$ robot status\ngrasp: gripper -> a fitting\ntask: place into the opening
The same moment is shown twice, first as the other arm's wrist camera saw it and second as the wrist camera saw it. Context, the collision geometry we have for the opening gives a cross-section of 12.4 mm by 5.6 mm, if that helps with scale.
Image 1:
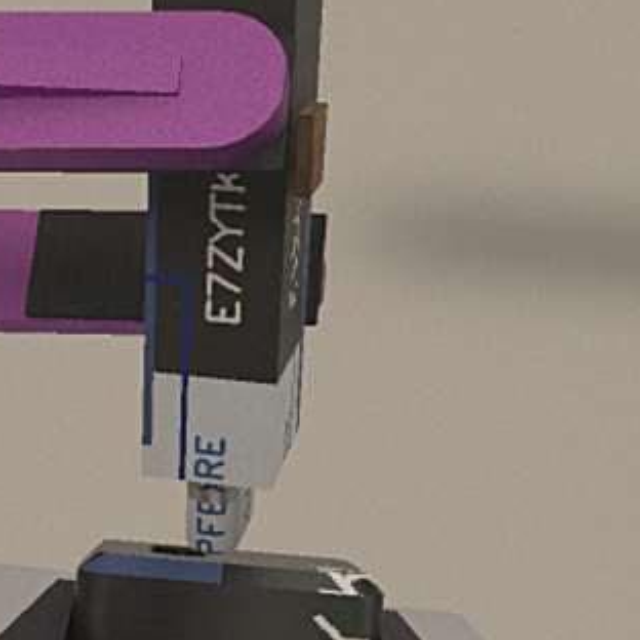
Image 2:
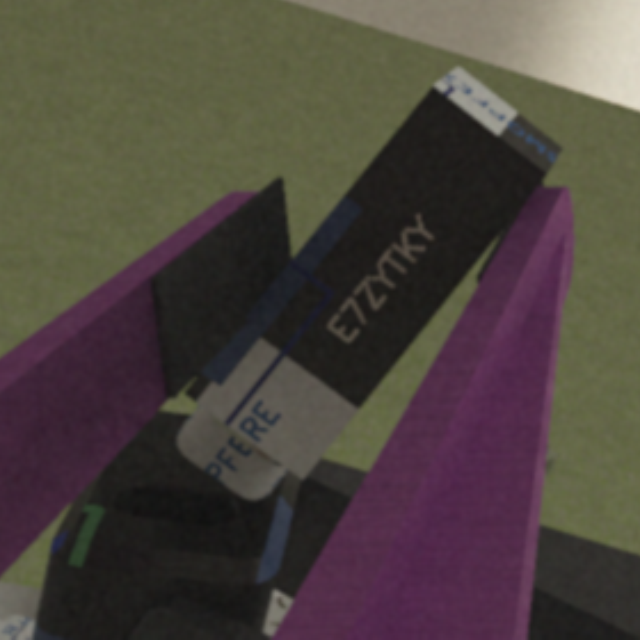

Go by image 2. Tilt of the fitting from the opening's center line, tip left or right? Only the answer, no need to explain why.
Left
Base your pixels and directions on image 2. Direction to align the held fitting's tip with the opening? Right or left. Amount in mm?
3.7 mm left
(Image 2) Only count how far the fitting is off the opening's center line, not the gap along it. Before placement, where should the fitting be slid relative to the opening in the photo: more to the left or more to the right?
It should be slid more to the left.
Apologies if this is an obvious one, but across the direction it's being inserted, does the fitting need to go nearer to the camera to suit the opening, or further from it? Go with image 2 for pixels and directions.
nearer
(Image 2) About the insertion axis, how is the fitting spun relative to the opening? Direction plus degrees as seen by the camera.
CW 13°
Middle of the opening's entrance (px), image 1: (178, 550)
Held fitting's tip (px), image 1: (220, 527)
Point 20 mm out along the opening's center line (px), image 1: (195, 354)
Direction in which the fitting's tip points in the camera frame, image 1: [-0.02, 0.89, 0.45]
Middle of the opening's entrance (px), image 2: (176, 503)
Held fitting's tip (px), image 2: (222, 465)
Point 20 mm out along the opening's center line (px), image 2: (214, 337)
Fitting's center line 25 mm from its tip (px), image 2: (355, 299)
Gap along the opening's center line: 2.9 mm
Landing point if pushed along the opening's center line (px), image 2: (216, 488)
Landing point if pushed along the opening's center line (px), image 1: (217, 556)
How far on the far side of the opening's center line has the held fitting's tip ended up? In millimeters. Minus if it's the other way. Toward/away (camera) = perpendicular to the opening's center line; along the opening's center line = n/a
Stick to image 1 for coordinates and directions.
-3.3
